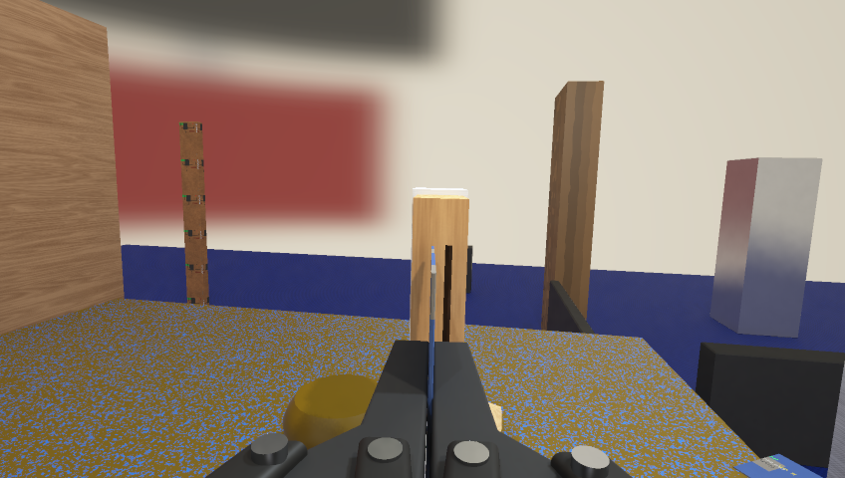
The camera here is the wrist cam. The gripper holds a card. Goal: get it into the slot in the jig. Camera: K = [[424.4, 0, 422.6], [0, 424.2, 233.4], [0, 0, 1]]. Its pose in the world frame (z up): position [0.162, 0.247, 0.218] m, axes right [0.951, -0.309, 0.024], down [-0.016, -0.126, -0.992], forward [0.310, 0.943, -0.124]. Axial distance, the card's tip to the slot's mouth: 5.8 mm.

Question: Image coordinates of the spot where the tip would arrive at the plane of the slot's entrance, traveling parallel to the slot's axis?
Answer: (431, 312)
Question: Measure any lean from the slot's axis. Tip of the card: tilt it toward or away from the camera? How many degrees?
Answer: Toward, 6°
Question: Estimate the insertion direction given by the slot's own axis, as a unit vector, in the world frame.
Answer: [0.34, 0.94, 0.00]
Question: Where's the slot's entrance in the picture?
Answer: (446, 315)
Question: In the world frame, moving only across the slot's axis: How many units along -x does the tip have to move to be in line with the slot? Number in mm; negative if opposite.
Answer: -5.9
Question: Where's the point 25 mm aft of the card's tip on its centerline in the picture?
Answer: (430, 333)
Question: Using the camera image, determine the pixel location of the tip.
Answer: (430, 316)
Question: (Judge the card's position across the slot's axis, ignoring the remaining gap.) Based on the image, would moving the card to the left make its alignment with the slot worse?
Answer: Yes
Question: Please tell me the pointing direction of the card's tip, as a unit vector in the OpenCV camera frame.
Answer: [0.02, -0.03, 1.00]
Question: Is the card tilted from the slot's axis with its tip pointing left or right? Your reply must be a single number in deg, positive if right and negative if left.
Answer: -1
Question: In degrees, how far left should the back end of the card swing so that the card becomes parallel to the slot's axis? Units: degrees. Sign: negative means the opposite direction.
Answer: 1
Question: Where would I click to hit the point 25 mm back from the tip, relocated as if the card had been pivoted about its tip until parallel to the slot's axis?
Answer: (429, 341)
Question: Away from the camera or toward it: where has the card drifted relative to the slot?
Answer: Toward it
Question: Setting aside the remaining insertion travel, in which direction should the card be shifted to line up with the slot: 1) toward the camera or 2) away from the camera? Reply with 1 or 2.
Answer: 2
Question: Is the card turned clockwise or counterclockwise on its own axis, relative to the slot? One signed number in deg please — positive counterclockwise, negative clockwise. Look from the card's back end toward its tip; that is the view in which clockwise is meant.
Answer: 0
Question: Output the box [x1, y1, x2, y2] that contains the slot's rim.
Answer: [441, 245, 452, 382]
